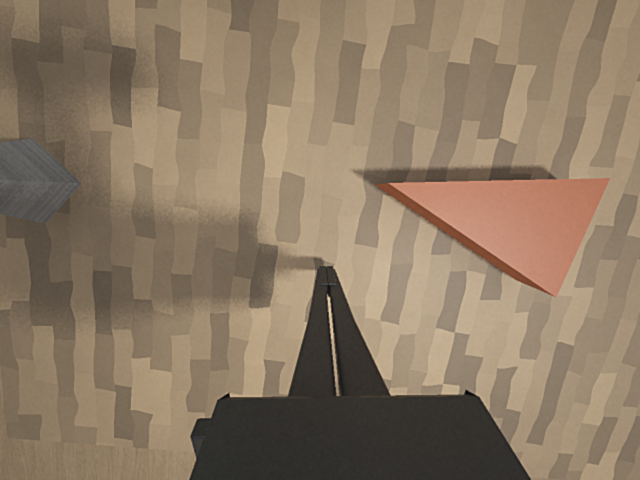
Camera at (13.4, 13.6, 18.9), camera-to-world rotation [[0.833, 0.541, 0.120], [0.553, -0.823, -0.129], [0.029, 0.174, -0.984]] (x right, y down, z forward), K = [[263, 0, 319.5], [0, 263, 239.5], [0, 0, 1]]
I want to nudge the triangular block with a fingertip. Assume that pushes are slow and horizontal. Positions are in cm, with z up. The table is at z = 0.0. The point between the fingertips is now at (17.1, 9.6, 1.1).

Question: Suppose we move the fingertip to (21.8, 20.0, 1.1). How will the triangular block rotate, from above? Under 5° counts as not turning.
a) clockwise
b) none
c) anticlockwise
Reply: a

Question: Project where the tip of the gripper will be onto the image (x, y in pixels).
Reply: (469, 182)

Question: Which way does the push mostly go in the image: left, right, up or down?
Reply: right

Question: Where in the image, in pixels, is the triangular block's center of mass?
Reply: (500, 219)

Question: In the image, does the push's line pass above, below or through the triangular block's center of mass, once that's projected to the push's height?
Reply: Above it

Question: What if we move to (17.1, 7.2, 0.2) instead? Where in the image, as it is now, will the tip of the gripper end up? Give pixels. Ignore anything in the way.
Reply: (307, 293)

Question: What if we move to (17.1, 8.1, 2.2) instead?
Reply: (314, 294)

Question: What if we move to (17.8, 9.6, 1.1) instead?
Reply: (333, 276)

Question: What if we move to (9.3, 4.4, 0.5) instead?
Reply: (194, 270)

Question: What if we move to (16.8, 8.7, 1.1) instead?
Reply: (315, 279)
